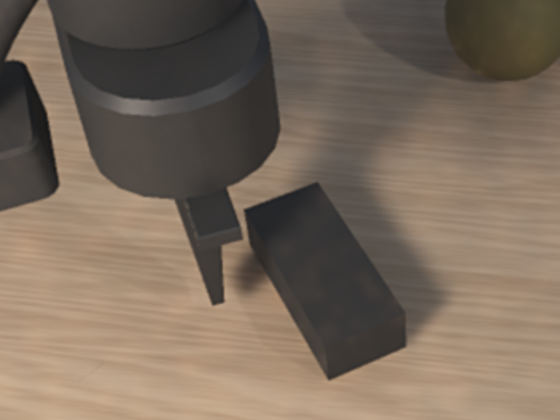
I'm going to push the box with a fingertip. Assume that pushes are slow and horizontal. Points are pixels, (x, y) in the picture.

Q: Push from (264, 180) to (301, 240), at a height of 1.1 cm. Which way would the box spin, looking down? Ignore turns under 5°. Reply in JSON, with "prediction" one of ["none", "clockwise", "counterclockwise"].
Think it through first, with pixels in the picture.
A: In the picture, it goes mostly down.
The center of mass is at (322, 276).
The push's line passes through the center of mass.
Pushing down, through the center of mass, slides it with almost no turn.
Answer: {"prediction": "none"}
